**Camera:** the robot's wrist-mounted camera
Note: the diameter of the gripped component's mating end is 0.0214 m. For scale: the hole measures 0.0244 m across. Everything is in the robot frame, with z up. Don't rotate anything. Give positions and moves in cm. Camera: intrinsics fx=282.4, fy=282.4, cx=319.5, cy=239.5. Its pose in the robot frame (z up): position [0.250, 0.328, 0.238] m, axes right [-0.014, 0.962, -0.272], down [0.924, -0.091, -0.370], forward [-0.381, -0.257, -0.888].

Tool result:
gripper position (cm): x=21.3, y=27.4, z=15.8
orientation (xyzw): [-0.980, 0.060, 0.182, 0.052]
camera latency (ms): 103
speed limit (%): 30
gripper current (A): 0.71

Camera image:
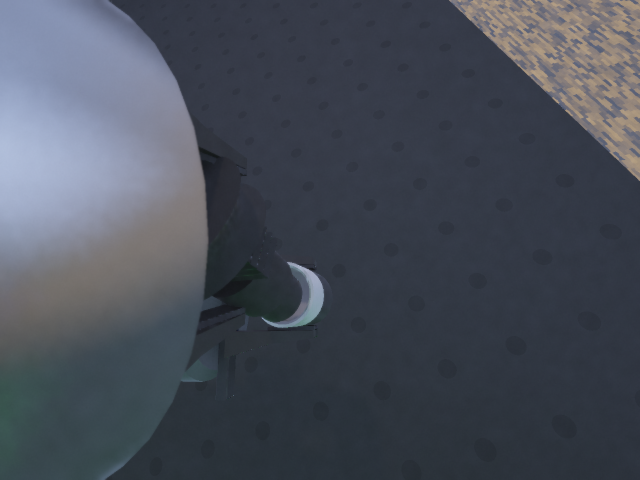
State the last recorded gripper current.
0.71 A
